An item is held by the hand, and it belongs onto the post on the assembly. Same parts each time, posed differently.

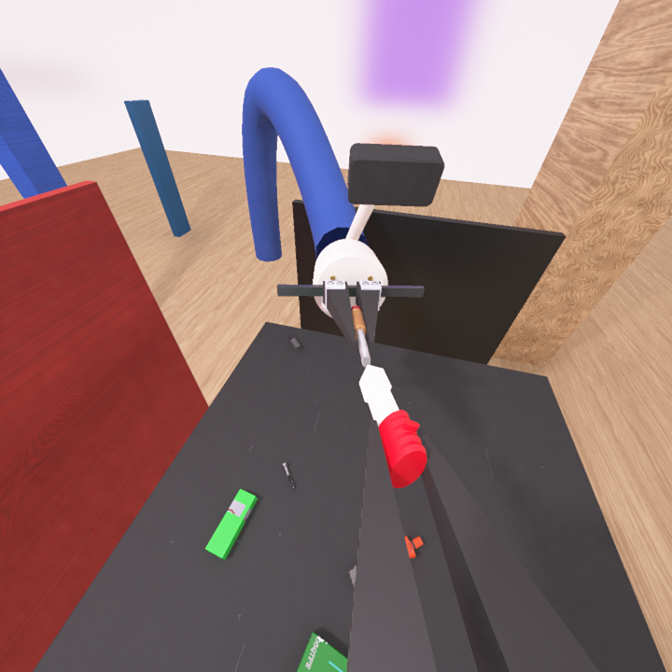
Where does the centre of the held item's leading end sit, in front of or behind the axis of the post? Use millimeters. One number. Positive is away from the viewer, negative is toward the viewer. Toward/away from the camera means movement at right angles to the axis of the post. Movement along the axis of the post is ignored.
-2.8
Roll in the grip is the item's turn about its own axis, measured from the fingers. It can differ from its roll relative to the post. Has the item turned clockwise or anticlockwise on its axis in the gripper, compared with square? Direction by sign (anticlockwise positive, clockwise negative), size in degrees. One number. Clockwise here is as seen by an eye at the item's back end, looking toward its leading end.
-19
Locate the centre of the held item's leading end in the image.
(371, 375)
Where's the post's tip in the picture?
(366, 362)
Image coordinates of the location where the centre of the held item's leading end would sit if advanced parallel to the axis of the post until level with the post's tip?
(366, 357)

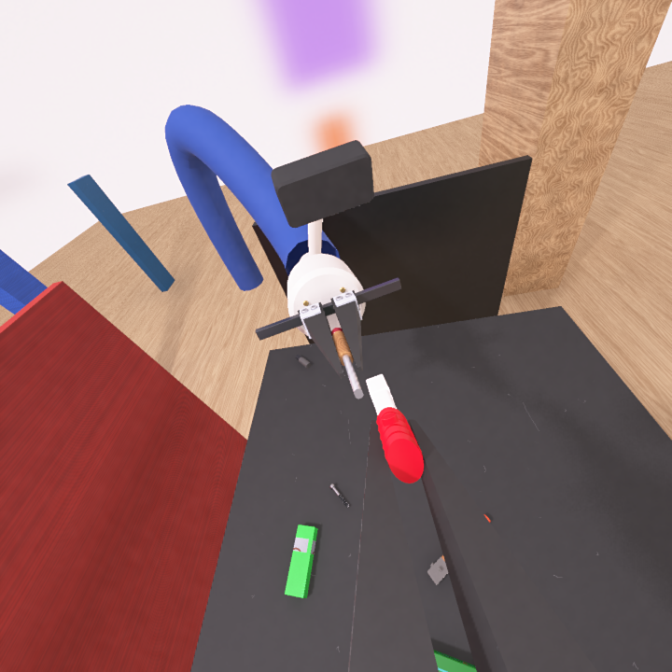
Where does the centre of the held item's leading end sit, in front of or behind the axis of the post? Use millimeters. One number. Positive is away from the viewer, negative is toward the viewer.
-3.6
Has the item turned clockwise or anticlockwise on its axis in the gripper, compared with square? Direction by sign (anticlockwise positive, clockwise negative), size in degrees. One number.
22
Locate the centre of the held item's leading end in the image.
(377, 386)
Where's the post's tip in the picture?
(358, 393)
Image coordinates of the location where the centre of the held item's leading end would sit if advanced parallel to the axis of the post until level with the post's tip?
(375, 381)

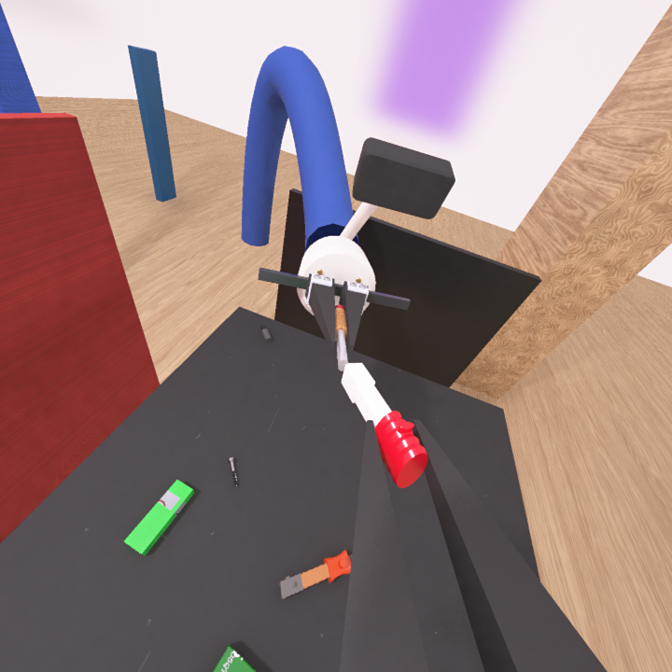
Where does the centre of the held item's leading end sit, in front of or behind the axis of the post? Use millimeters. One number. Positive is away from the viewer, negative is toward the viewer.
-0.9
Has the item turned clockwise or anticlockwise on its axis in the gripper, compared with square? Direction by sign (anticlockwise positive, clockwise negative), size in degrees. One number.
-10
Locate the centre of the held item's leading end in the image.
(351, 372)
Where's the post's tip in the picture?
(343, 365)
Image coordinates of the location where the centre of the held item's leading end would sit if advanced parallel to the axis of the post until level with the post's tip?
(350, 363)

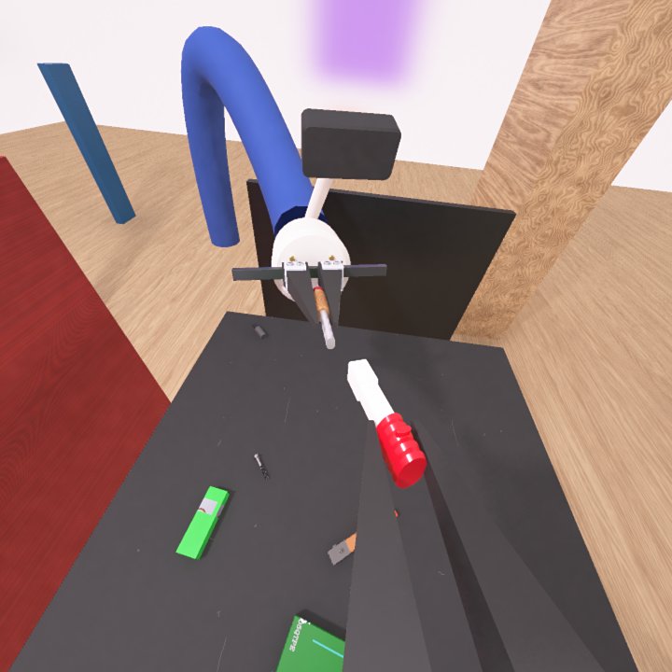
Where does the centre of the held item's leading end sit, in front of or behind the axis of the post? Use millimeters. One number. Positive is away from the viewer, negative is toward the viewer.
6.5
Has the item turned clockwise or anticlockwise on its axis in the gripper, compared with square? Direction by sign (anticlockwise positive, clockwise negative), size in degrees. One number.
-1
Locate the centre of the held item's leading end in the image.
(356, 369)
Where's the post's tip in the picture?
(330, 343)
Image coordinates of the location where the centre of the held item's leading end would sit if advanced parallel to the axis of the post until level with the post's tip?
(349, 348)

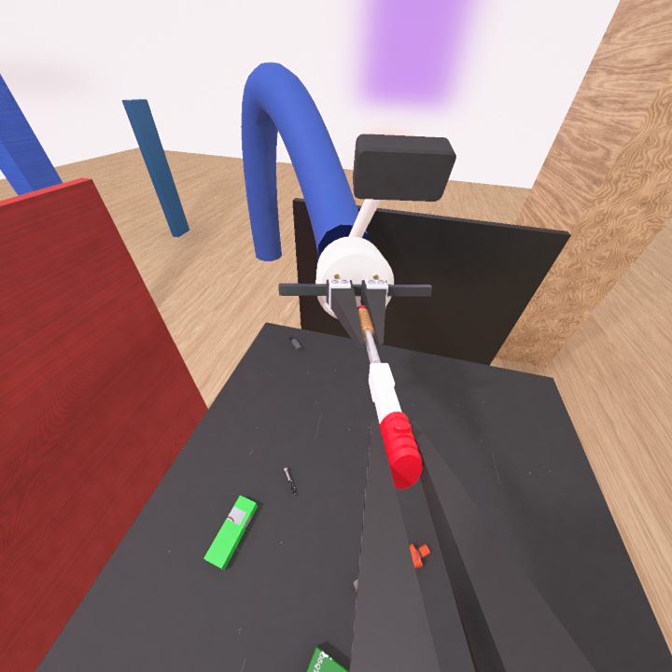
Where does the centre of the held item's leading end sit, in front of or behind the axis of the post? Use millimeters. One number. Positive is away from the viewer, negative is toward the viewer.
-0.1
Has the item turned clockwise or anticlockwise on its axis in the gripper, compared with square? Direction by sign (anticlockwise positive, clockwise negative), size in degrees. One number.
0
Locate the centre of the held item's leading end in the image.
(378, 372)
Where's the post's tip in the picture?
(376, 365)
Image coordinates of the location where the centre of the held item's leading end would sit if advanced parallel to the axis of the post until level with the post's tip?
(376, 365)

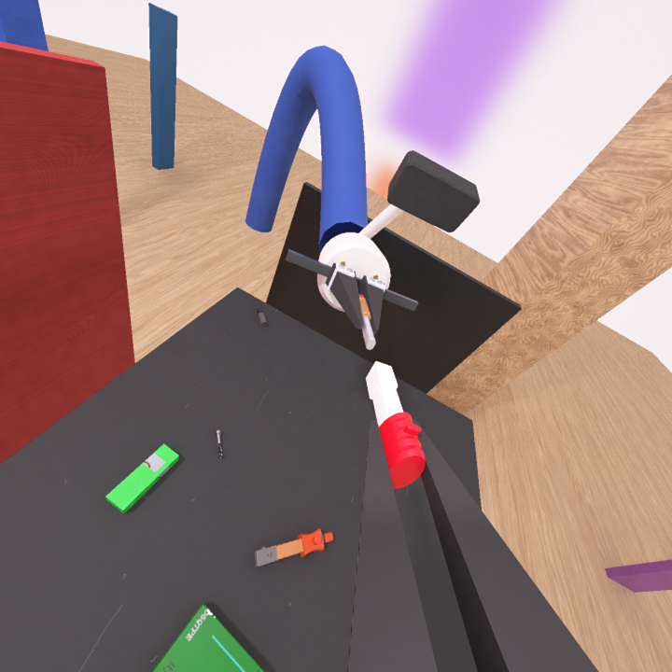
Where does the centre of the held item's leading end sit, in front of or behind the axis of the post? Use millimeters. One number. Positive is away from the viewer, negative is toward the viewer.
0.1
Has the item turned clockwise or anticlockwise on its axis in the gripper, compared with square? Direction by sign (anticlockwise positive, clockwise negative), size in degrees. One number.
-22
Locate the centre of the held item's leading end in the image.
(378, 372)
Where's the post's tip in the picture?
(370, 344)
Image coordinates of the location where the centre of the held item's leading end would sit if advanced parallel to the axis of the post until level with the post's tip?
(370, 344)

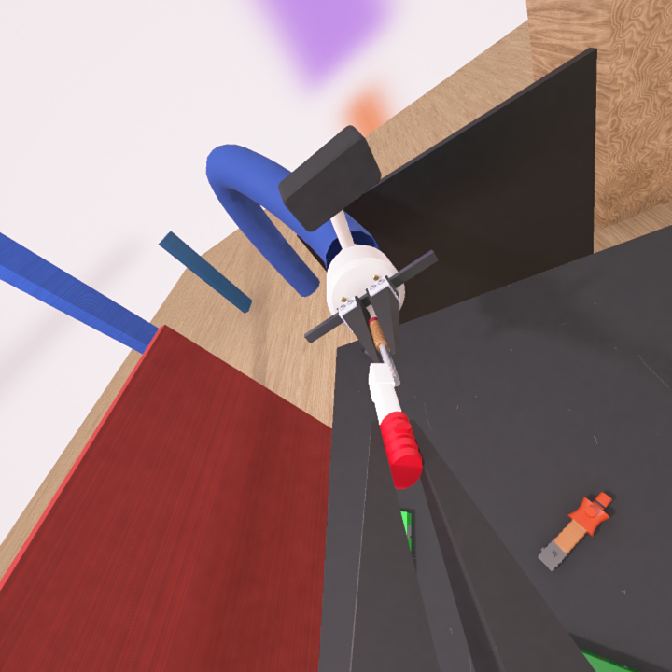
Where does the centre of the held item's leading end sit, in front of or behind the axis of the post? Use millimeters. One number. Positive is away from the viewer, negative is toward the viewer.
-10.5
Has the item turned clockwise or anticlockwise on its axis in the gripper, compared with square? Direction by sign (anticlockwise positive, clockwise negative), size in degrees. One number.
-1
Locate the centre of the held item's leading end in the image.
(378, 372)
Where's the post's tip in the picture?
(395, 381)
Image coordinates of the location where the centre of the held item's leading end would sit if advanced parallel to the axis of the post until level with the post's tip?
(377, 369)

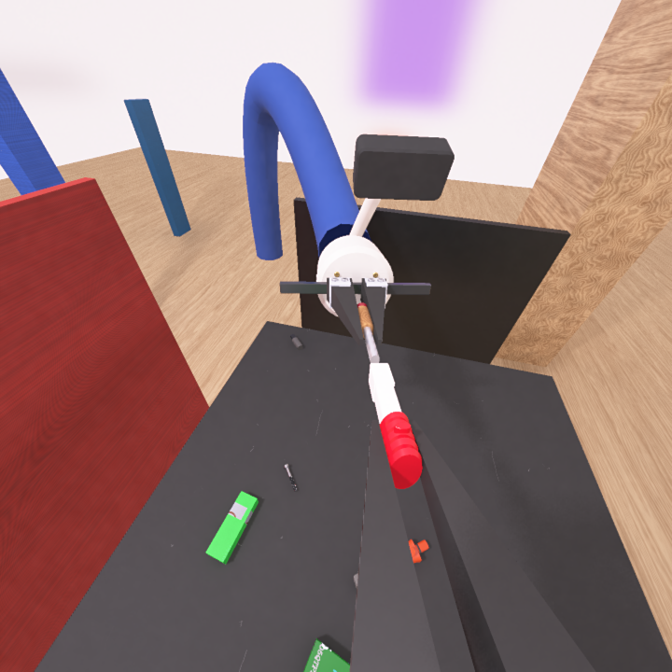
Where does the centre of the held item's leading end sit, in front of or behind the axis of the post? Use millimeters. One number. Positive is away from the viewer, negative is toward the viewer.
0.0
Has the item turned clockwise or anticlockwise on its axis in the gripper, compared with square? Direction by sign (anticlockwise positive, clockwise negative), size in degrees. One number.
0
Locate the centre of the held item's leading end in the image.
(378, 372)
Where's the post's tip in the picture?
(375, 360)
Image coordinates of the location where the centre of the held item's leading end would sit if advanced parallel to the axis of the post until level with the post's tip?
(375, 360)
